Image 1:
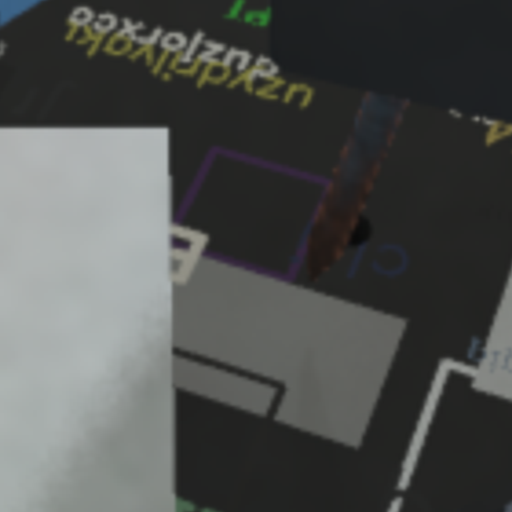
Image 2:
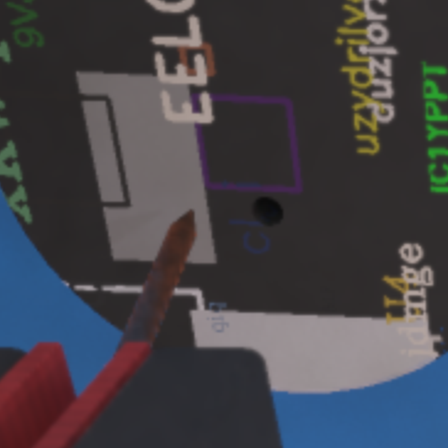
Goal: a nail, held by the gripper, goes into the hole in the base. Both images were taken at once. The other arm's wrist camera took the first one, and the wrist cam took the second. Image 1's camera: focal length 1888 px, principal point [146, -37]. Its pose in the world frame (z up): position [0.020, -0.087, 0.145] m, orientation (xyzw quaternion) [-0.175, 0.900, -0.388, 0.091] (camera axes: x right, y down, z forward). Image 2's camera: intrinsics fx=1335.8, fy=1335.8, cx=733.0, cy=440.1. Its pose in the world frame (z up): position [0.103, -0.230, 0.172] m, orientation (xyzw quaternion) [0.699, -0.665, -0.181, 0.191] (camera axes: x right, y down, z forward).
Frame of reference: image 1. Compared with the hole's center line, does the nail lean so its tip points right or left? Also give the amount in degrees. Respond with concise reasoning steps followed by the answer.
Tip at [311, 279]
10 mm back along its center line: [345, 196]
If it were straight, that would be at [315, 194]
The difference has a component of 30.4 px right
At about 13.93 px/mm, that's 30.4 / 13.93 = 2.2 mm
Its back end leans asin(2.2 / 10) = 13° that way, so its tip points left
Final answer: 13 degrees left
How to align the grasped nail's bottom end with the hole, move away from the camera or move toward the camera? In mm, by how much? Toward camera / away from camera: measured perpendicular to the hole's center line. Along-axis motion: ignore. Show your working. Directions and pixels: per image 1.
Image 1: tip at [311, 279], hole at [349, 229]
Image 2: tip at [191, 210], hole at [267, 211]
Let g be the gap along the axis, d the offset away from image 1's camera, and s the offset to the right in image 1
s ≈ -2.7 mm
In image 1 it looks -4.0 mm out along the axis: 0.63 g + 0.78 d + 0.01 s = -4.0
In image 2 it looks 5.2 mm out along the axis: 0.47 g - 0.74 d + 0.48 s = 5.2
Solving: g = 2.6 mm, d = -7.2 mm
Final answer: 7.2 mm away
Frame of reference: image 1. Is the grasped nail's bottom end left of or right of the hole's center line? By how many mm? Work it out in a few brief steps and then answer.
Tip at [311, 279], hole at [349, 229]
Gap along the axis ≈ 2.5 mm
Pushed straight in, it lands at [310, 299]
Its miss has a component of 35.2 px left
Scale that way ≈ 12.89 px/mm
Offset = 35.2 / 12.89 = 2.7 mm
Final answer: 2.7 mm left
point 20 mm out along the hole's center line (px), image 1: [362, 53]
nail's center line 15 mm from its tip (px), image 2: [158, 289]
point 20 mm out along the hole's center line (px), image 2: [208, 282]
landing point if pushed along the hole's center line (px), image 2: [199, 202]
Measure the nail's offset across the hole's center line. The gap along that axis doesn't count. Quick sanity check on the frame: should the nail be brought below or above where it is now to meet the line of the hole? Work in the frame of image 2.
Below
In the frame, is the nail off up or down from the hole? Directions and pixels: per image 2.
up
